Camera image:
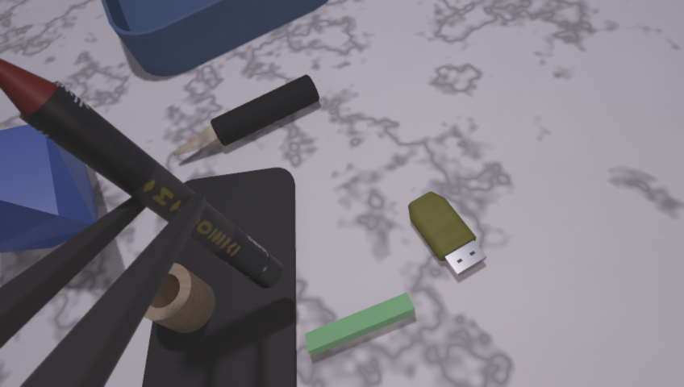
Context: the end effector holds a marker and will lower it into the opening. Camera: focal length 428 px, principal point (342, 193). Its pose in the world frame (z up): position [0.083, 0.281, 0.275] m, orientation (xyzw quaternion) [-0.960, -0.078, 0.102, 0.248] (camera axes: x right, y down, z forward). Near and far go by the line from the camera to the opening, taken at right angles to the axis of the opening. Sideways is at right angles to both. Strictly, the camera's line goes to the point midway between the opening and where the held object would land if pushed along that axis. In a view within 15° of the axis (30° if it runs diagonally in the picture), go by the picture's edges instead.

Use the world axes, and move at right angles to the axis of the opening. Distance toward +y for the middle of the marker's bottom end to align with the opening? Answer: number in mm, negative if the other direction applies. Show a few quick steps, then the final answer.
Move toward the bottom of the picture ≈ 28.0 mm, along [-0.40, -0.91, 0.00]
Move further from the camera ≈ 33.7 mm, along [-0.91, 0.40, 0.00]
y: 28.0 × -0.91 + 33.7 × 0.4 = -12.0 mm
Answer: -12.0
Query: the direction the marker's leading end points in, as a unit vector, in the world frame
[0.32, -0.07, -0.94]
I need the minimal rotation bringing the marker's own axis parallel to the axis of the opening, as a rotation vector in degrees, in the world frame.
[4, 19, 0]
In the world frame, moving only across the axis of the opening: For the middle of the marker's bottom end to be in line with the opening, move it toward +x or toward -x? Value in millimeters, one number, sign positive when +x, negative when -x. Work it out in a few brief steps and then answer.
Move toward the bottom of the picture ≈ 28.0 mm, along [-0.40, -0.91, 0.00]
Move further from the camera ≈ 33.7 mm, along [-0.91, 0.40, 0.00]
x: 28.0 × -0.4 + 33.7 × -0.91 = -41.9 mm
Answer: -41.9
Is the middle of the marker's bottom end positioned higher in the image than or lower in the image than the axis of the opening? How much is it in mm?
28.0 mm higher
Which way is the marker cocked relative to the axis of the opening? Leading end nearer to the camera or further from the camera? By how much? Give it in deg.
19° nearer
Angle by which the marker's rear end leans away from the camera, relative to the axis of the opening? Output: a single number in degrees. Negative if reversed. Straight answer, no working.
+19
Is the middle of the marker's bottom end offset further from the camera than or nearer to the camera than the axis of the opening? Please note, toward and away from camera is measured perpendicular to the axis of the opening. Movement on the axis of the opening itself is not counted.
nearer
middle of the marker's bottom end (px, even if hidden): (271, 275)
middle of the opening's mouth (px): (163, 290)
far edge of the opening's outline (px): (151, 281)
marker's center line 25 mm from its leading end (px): (229, 243)
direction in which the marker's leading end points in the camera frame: [0.45, 0.56, 0.70]
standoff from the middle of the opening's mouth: 1.7 mm
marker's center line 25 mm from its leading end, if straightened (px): (248, 249)
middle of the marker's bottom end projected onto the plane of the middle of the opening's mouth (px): (272, 276)
